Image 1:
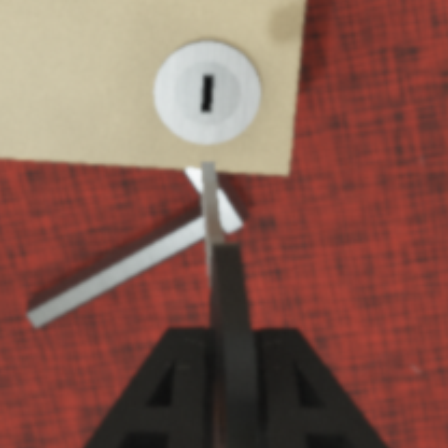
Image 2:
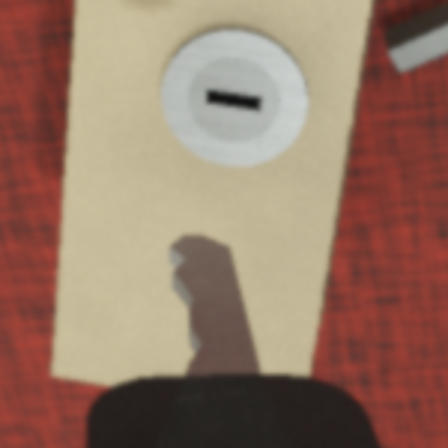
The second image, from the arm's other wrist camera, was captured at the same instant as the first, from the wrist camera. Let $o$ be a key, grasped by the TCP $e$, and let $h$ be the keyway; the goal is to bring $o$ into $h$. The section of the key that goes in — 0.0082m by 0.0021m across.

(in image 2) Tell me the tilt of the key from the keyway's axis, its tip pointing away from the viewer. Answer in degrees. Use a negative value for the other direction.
7

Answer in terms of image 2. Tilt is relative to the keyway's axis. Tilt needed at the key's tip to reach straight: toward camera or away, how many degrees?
Toward, 7°

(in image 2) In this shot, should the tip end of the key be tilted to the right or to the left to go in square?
It should be tilted to the right.

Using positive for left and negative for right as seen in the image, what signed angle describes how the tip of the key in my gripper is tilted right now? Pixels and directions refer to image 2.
12°
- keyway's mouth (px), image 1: x=207, y=93
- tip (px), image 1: x=207, y=167
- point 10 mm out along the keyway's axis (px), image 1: x=207, y=107
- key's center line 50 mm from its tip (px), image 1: x=234, y=422
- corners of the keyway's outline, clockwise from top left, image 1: x=202, y=73, x=214, y=74, x=212, y=113, x=200, y=112
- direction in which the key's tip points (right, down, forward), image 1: [-0.08, -0.45, 0.89]
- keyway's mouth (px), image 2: x=233, y=100
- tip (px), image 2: x=192, y=242
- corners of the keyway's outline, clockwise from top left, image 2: x=206, y=88, x=262, y=96, x=260, y=111, x=205, y=103
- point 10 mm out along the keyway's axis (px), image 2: x=225, y=127
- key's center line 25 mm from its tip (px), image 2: x=214, y=358
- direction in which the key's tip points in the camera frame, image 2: [-0.10, -0.31, 0.95]
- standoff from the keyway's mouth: 0.0435 m
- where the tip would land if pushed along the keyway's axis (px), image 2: x=234, y=99
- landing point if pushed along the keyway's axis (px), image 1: x=207, y=94
